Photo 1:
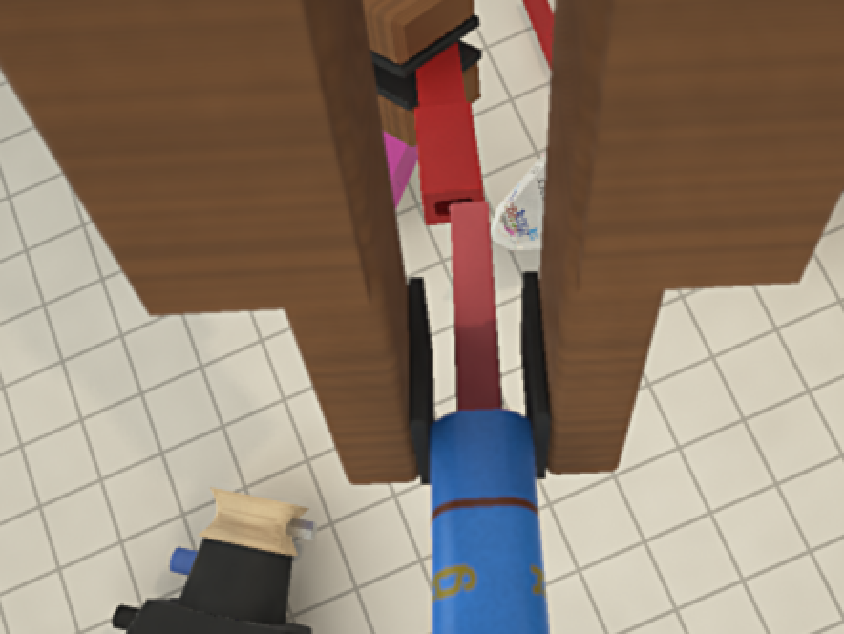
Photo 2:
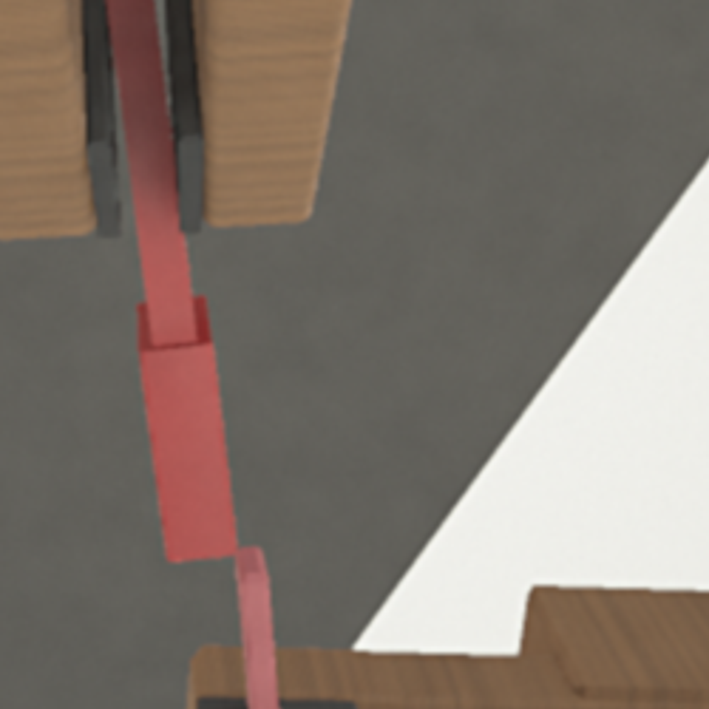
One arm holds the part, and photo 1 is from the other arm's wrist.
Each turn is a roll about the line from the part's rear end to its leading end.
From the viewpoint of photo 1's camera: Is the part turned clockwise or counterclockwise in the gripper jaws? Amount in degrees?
0 degrees
